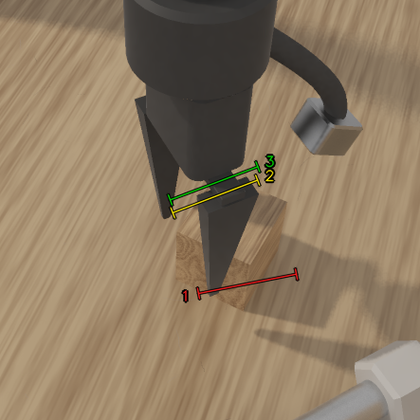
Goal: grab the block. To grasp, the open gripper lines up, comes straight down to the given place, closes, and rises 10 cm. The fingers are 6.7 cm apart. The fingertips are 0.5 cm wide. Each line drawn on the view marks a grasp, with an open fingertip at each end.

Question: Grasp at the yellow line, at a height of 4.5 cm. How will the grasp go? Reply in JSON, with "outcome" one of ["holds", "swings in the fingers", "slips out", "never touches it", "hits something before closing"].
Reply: {"outcome": "slips out"}
